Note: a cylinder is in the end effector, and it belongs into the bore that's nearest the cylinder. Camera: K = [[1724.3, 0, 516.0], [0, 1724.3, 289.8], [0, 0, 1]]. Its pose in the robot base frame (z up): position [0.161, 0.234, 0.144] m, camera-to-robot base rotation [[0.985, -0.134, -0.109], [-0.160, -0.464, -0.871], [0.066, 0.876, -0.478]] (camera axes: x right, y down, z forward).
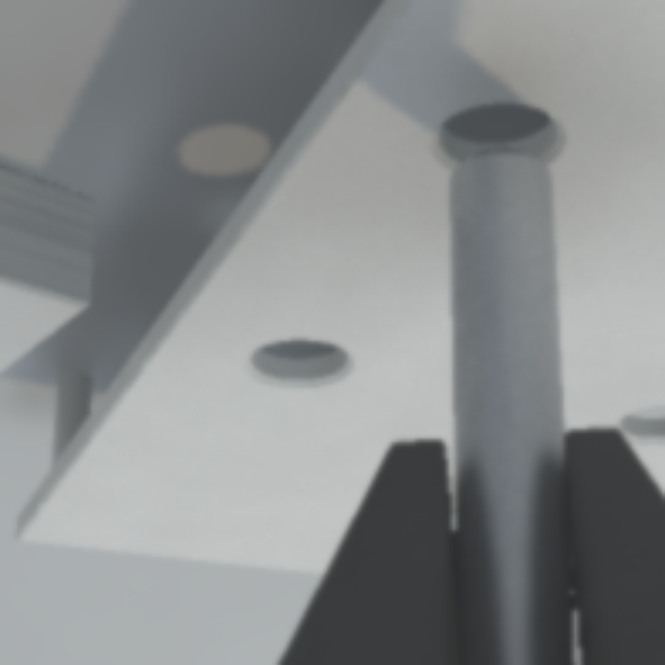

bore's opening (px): (498, 142)
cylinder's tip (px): (500, 165)
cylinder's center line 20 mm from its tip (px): (507, 366)
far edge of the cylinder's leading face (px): (501, 182)
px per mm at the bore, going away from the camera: 6.0
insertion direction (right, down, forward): [-0.07, -0.88, 0.48]
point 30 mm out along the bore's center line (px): (520, 440)
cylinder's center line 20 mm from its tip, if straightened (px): (514, 362)
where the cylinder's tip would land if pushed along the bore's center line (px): (498, 134)

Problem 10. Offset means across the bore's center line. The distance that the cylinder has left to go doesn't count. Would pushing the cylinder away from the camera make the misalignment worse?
No

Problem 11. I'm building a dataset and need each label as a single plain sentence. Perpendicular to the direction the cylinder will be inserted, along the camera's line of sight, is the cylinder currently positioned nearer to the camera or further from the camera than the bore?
It is positioned nearer to the camera.

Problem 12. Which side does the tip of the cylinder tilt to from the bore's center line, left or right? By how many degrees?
2 degrees right

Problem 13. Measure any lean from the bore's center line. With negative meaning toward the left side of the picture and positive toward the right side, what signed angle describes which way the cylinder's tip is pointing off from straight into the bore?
+2°

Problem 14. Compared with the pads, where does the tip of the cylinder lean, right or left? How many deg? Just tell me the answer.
2 degrees right

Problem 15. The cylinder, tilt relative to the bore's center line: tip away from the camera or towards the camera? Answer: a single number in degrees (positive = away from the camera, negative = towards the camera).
-2

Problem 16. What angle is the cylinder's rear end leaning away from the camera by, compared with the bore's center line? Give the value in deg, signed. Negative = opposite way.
2

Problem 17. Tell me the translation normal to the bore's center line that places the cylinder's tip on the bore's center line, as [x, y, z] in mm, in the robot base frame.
[-0.2, -1.3, 0.0]

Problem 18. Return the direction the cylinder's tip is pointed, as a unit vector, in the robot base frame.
[0.04, 0.03, -1.00]
